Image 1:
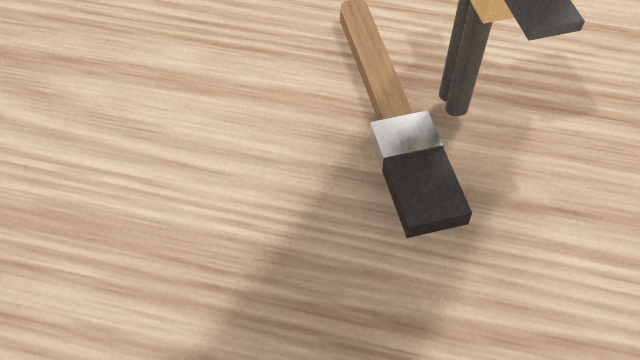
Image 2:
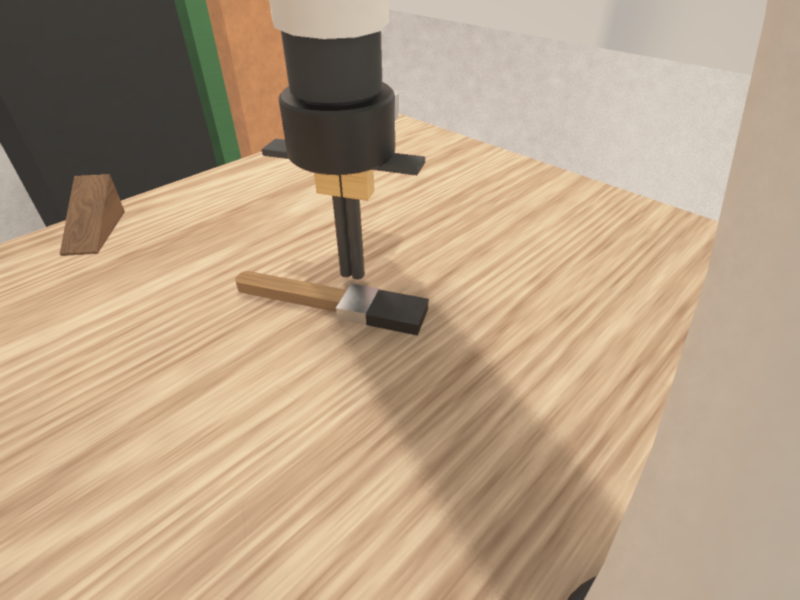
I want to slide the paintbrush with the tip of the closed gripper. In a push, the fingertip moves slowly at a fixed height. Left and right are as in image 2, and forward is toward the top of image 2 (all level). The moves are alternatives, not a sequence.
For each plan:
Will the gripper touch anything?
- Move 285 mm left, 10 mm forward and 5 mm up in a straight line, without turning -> Yes
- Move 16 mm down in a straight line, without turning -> Yes
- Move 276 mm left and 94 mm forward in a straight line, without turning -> Yes
